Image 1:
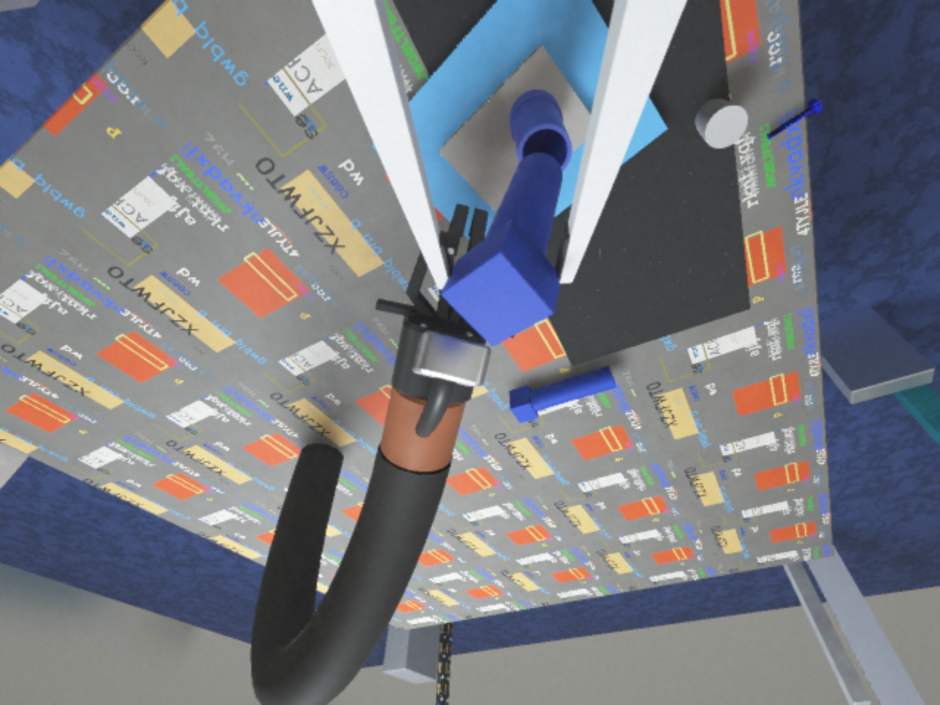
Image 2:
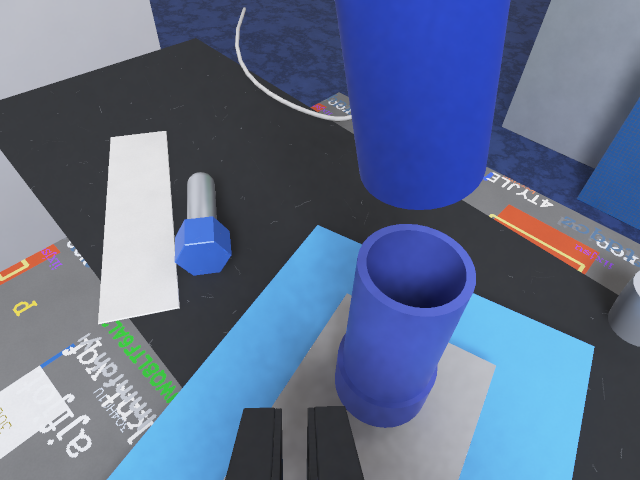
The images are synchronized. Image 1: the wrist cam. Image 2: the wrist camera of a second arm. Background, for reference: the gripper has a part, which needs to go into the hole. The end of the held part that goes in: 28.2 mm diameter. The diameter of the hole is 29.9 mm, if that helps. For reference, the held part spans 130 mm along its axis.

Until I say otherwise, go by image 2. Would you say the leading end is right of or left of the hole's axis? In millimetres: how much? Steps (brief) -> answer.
Leading end at (420, 164), hole at (416, 266)
Gap along the axis ≈ 39.8 mm
Pushed straight in, it lands at (393, 272)
Its miss has a component of 20.0 px left
Scale that way ≈ 3.43 px/mm
Offset = 20.0 / 3.43 = 5.8 mm
=> left, 5.8 mm

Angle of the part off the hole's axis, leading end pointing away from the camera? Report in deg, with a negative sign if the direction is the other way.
7

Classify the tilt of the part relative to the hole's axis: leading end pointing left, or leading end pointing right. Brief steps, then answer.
Leading end at (420, 164)
30 mm back along its center line: (420, 36)
If it were straight, that would be at (454, 31)
The difference has a component of 31.0 px left
At about 5.66 px/mm, that's 31.0 / 5.66 = 5.5 mm
Its back end leans asin(5.5 / 30) = 11° that way, so its leading end points right
=> right

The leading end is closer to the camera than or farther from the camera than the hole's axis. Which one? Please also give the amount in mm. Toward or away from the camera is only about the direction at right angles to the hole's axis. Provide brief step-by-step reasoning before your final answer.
Image 2: leading end at (420, 164), hole at (416, 266)
Image 1: leading end at (538, 177), hole at (544, 153)
Let g be the gap along the axis, d the offset away from image 2's camera, and s the offset to the right in image 2
s ≈ -5.8 mm
In image 2 it looks 22.5 mm out along the axis: 0.66 g + 0.75 d + 0.02 s = 22.5
In image 1 it looks 11.4 mm out along the axis: 0.34 g - 0.5 d + 0.8 s = 11.4
Solving: g = 39.9 mm, d = -5.0 mm
=> closer, 5.0 mm

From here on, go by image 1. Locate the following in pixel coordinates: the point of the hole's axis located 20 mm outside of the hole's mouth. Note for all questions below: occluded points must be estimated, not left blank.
(547, 164)

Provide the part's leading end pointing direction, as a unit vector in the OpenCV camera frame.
[0.23, -0.65, 0.72]

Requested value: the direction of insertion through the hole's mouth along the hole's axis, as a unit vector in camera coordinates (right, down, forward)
[0.01, -0.68, 0.73]

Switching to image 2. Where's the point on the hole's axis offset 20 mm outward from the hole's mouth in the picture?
(430, 218)

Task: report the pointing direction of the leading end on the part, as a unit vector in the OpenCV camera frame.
[0.17, 0.63, 0.76]

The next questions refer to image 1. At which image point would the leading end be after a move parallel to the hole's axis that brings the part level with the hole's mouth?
(533, 153)

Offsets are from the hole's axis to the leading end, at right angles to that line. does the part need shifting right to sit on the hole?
yes

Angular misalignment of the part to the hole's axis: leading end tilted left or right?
right

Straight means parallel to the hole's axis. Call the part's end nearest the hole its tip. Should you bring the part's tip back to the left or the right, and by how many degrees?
The left, 11°
